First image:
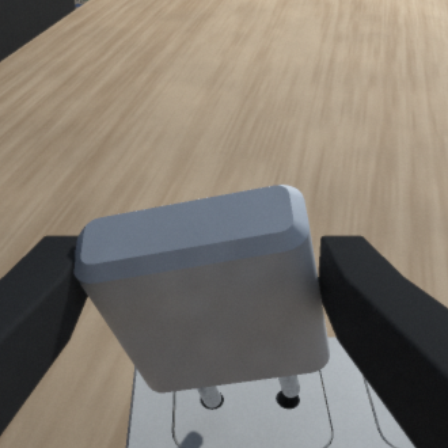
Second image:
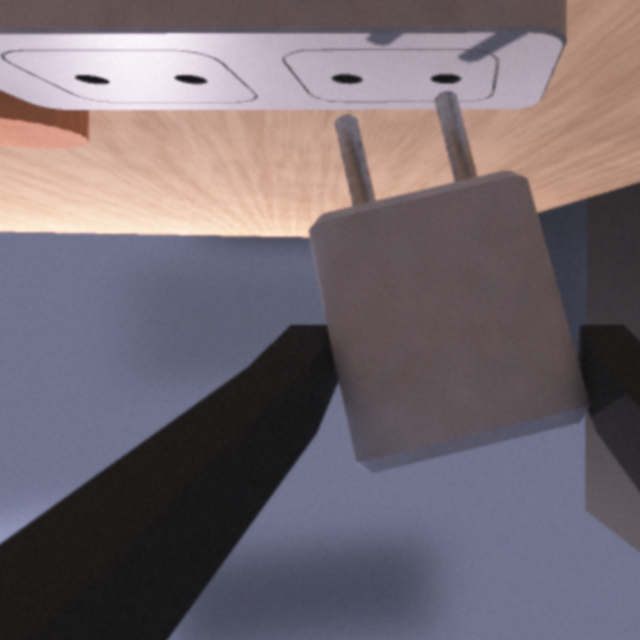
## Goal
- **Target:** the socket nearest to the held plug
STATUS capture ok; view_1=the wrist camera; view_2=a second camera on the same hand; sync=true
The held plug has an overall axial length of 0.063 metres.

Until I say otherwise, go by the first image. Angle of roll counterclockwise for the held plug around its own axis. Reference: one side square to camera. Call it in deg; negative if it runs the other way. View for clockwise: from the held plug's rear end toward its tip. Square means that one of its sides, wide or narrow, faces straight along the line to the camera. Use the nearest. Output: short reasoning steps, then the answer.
Across its tip, its midline runs from (204, 401) to (300, 388)
Square to the camera, that would run from (206, 413) to (296, 376)
So it's rolled about 16° clockwise
So: -16

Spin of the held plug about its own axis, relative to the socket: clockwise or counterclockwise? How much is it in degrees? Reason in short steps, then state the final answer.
Across its tip, its midline runs from (204, 401) to (300, 388)
Matched to the socket, that would run from (204, 401) to (300, 388)
So it's rolled about 0°
So: 0 degrees

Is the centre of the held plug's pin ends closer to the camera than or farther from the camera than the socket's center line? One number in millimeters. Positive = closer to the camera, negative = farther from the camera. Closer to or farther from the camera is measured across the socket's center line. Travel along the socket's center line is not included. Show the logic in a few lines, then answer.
The first image: tip at (251, 395), socket at (249, 399)
The second image: tip at (395, 107), socket at (396, 79)
Let g be the gap along the axis, d the offset away from the first image's camera, and s the offset to the right in the first image
s ≈ 0.4 mm
In the first image it looks 1.1 mm out along the axis: 0.62 g + 0.79 d = 1.1
In the second image it looks 5.0 mm out along the axis: 0.95 g + 0.31 d - 0.01 s = 5.0
Solving: g = 6.5 mm, d = -3.7 mm
So: 3.7

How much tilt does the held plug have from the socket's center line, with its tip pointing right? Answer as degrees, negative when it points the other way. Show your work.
Tip at (251, 395)
50 mm back along its center line: (203, 272)
If it were straight, that would be at (263, 226)
The difference has a component of 55.4 px left
At about 5.4 px/mm, that's 55.4 / 5.4 = 10.3 mm
Its rear end leans asin(10.3 / 50) = 12° that way, so its tip points right
So: 12

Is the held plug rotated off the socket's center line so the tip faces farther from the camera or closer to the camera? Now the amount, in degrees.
14 degrees farther

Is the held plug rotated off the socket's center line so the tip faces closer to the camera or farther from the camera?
farther
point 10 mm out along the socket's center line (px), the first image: (251, 372)
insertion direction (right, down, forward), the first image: [0.00, 0.82, 0.58]
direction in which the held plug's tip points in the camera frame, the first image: [0.23, 0.65, 0.72]
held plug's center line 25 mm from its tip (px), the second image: (425, 233)
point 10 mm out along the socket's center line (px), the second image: (396, 131)
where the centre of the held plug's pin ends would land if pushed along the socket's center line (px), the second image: (395, 72)
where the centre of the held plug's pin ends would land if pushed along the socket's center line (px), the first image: (250, 411)

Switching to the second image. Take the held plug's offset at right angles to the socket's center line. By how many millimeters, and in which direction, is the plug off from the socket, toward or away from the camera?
3.7 mm toward the camera

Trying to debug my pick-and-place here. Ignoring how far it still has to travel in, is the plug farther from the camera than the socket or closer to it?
Closer
